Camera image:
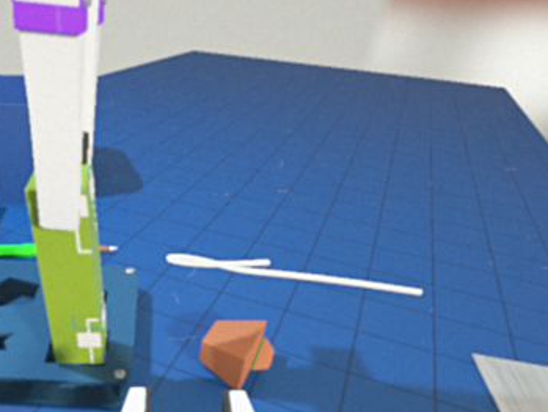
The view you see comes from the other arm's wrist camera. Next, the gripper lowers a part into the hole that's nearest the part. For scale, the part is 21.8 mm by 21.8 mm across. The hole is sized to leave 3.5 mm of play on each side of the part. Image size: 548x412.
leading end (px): [82, 348]
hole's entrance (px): [78, 345]
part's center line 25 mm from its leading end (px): [77, 308]
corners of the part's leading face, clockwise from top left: [65, 335], [105, 335], [101, 363], [58, 363]
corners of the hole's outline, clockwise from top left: [54, 326], [109, 329], [104, 366], [43, 362]
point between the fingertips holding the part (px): [66, 212]
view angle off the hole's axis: 51 degrees
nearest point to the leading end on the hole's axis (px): [78, 342]
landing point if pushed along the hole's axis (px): [82, 352]

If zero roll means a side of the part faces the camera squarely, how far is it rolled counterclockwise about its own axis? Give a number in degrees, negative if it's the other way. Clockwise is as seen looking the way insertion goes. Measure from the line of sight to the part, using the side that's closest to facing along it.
-12

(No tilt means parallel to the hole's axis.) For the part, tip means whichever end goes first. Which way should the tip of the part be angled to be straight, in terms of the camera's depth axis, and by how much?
Toward the camera, 3°

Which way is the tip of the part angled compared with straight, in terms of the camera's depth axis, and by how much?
Away from the camera, 3°

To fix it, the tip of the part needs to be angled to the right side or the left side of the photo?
It needs to be angled to the left side.

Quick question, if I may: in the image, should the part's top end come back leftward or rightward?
It should come back 5° rightward.

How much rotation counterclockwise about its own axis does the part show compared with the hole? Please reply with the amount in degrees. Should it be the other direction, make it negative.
0

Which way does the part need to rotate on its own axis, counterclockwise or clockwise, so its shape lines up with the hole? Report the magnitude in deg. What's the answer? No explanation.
0 degrees

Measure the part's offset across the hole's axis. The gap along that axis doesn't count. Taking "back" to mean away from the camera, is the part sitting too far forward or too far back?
too far forward

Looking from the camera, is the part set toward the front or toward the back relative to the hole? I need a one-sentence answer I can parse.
It is set toward the front.
